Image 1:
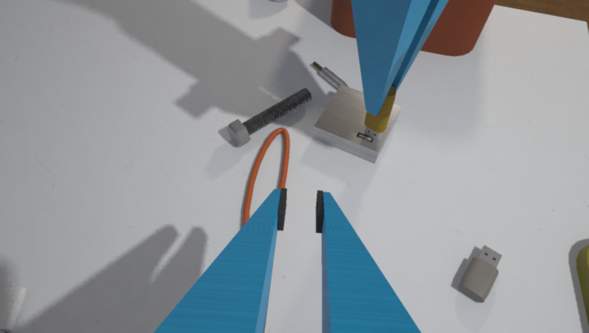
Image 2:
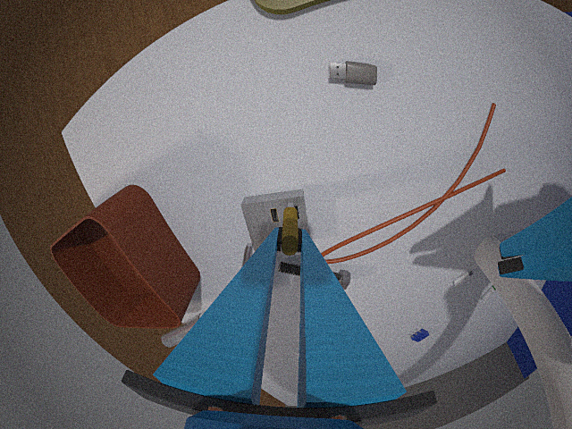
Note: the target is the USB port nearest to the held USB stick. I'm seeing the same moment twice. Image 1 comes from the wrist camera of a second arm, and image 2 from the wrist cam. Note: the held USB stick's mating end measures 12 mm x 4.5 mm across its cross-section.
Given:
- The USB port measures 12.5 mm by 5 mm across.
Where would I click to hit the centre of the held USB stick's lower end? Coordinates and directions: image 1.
(372, 135)

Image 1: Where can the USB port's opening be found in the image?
(364, 137)

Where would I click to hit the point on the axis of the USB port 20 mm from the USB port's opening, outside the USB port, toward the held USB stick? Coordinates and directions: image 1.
(369, 119)

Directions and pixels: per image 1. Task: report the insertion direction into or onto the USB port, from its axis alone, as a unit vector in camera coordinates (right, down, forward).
[-0.01, 0.57, 0.82]

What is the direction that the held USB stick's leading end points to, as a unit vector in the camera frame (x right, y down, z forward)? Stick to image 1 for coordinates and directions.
[0.00, 0.55, 0.84]

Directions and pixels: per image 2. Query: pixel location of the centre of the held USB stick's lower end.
(290, 208)

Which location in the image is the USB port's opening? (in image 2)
(295, 212)

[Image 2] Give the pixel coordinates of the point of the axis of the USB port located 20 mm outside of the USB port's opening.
(295, 225)

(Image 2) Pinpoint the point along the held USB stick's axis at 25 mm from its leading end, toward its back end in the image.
(290, 224)

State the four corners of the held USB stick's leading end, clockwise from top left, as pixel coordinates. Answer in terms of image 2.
(287, 202), (293, 202), (292, 215), (287, 215)

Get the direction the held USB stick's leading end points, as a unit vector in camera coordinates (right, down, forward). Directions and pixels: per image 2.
[0.02, -0.48, 0.88]

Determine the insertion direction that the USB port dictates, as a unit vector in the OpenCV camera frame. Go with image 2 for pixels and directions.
[0.05, -0.48, 0.88]

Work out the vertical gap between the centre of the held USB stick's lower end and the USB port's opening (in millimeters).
0.2 mm

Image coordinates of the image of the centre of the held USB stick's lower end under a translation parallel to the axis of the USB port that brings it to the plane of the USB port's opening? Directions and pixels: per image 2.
(290, 208)

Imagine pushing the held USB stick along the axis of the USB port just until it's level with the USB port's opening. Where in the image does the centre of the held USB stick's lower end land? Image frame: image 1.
(372, 136)

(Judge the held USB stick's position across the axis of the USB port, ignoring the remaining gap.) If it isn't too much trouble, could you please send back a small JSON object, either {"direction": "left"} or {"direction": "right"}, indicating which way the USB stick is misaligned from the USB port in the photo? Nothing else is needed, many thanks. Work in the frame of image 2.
{"direction": "left"}

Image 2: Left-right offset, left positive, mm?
4.5 mm

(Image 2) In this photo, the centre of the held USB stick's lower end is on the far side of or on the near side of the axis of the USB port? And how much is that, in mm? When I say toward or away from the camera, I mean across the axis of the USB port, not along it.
Near side, 3.6 mm

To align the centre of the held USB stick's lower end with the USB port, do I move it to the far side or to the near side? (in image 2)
Far side

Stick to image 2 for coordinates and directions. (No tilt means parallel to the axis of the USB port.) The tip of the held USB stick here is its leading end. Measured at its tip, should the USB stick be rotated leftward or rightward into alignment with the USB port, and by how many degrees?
Rightward, 2°

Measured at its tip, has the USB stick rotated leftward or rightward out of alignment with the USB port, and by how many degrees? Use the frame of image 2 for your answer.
Leftward, 2°

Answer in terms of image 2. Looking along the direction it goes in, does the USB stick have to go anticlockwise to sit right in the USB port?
Yes

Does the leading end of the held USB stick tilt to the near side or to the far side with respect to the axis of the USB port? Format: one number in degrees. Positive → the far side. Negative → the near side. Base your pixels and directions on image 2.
0
